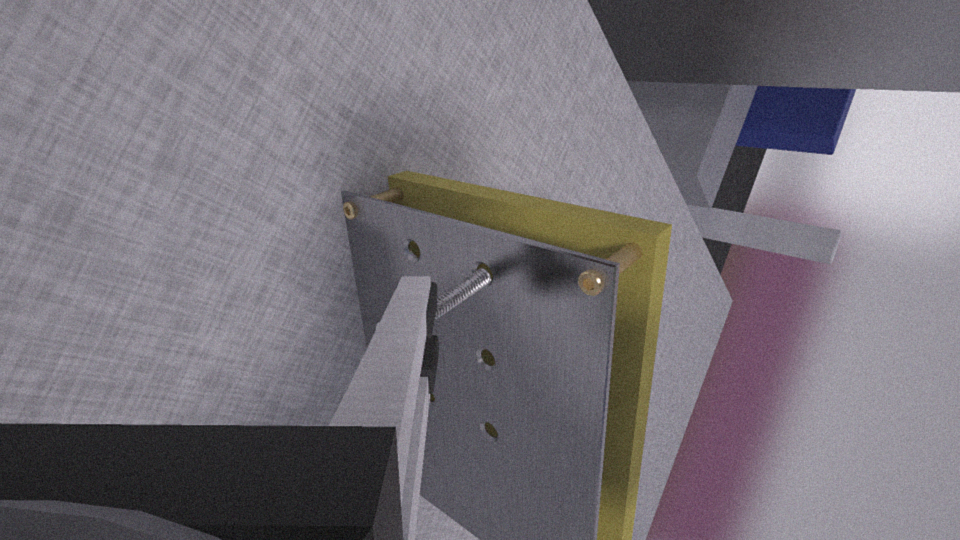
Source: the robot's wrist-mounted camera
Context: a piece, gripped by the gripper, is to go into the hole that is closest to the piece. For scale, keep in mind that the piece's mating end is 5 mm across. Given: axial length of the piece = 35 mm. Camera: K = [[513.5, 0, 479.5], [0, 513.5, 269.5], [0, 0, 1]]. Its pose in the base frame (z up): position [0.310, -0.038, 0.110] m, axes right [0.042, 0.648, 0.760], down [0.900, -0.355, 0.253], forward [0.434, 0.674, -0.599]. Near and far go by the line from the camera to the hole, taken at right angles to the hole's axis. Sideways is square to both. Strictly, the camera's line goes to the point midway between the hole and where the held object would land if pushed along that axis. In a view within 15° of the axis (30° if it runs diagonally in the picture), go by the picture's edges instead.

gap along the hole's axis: 0.04 cm
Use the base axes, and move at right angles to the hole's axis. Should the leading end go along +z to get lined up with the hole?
no
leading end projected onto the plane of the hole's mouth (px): [485, 275]
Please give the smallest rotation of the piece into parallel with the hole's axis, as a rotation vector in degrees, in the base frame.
[-1, 0, -5]
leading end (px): [484, 276]
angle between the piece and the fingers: 43°
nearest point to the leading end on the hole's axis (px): [481, 274]
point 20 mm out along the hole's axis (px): [431, 302]
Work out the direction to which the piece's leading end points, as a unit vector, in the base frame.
[-0.09, 1.00, 0.02]
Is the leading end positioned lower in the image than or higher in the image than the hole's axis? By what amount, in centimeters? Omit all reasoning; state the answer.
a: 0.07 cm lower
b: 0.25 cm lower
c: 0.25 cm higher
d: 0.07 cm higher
a
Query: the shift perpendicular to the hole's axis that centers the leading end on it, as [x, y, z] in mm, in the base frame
[0.0, 0.0, -1.2]
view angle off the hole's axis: 48°
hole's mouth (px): [482, 274]
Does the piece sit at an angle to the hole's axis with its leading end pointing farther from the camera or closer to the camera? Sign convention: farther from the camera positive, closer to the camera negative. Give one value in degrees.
-4
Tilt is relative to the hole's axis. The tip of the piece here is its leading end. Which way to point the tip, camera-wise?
Away from the camera.
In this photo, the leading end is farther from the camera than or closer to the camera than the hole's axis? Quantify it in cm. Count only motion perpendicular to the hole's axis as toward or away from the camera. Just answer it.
closer, 0.09 cm
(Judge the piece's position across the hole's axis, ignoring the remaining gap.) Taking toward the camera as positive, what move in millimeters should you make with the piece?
-0.9 mm
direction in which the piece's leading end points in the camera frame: [0.66, -0.43, 0.62]
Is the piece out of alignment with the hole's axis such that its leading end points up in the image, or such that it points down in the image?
up
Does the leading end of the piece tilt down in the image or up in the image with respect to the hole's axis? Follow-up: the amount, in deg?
up, 3°
